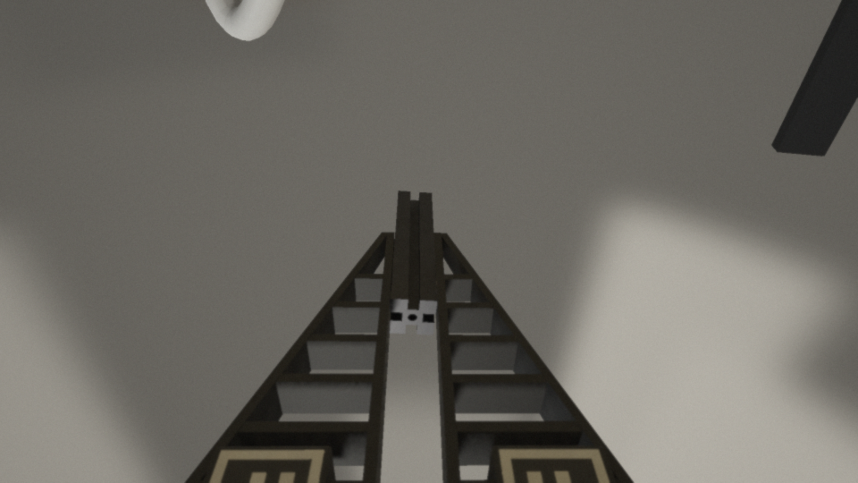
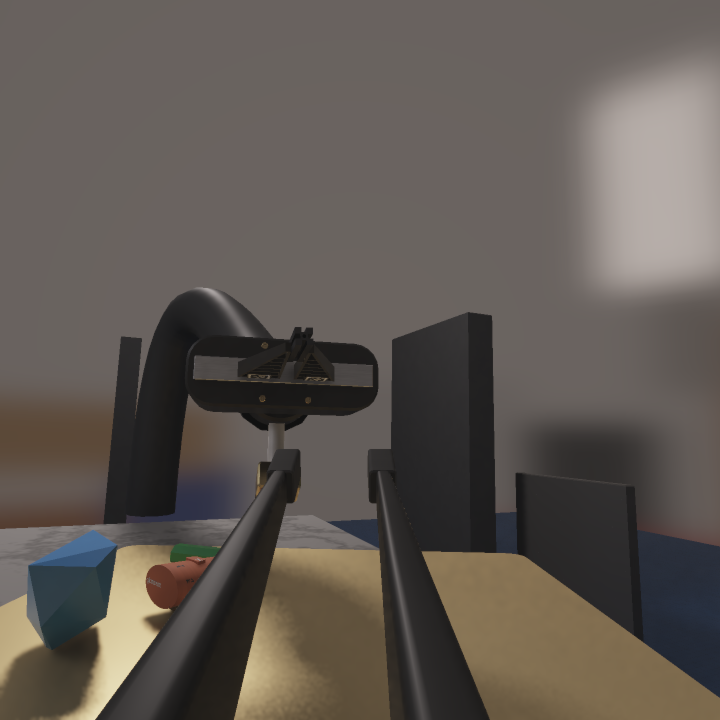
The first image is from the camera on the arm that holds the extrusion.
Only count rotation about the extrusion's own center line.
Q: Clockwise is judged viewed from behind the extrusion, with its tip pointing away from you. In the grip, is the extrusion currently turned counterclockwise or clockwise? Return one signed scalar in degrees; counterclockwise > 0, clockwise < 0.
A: -4
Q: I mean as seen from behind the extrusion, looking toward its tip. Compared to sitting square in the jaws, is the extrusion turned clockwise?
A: Yes
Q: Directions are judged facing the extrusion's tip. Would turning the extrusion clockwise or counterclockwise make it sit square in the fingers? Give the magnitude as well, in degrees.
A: 4° clockwise
